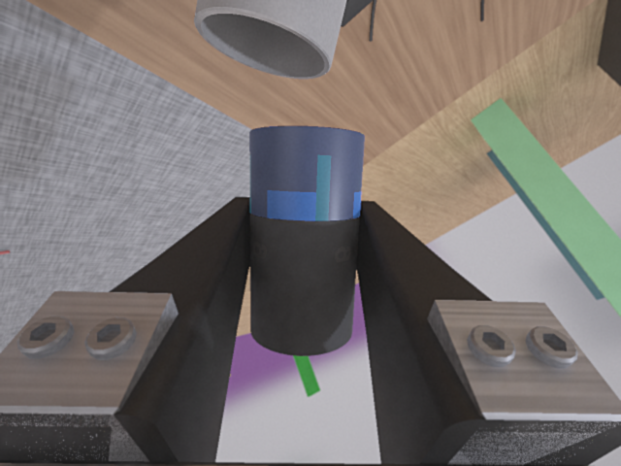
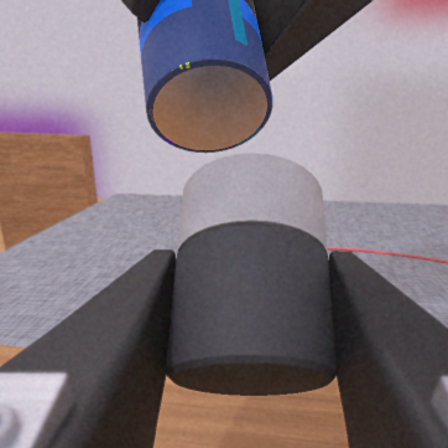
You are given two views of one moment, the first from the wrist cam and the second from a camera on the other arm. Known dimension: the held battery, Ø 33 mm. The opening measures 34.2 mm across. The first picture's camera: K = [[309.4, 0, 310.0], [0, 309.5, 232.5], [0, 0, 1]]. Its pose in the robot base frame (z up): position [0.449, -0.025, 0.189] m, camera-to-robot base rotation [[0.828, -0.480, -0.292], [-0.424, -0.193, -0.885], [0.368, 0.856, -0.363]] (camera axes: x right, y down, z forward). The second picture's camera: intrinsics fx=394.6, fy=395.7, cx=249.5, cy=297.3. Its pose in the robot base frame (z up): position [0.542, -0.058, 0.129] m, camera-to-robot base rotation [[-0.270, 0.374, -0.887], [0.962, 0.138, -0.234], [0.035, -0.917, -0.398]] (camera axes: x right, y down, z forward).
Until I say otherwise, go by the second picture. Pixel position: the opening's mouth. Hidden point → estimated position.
(252, 202)
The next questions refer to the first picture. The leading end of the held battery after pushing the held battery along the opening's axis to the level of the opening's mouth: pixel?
(323, 66)
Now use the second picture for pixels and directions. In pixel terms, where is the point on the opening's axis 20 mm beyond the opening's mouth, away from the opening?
(252, 146)
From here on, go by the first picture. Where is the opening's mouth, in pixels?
(265, 50)
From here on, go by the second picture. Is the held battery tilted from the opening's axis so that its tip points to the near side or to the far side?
Far side
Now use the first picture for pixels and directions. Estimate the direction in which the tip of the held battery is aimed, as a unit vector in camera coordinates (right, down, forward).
[0.03, -0.98, -0.19]
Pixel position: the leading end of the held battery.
(307, 133)
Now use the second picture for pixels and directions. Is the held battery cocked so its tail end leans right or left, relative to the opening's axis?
Left
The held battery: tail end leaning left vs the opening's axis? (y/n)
Yes
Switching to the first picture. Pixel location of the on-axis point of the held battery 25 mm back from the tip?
(304, 219)
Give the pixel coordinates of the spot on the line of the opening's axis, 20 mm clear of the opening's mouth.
(250, 123)
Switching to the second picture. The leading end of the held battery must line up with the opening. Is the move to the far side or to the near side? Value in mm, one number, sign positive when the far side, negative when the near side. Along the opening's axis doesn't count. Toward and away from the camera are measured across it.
11.8
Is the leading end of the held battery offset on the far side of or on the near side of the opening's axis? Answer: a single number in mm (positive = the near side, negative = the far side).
11.8
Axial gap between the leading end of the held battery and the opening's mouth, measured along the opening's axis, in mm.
18.7 mm
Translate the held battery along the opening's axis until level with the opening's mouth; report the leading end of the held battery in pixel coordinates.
(207, 170)
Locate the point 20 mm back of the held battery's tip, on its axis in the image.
(202, 53)
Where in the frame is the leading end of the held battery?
(211, 113)
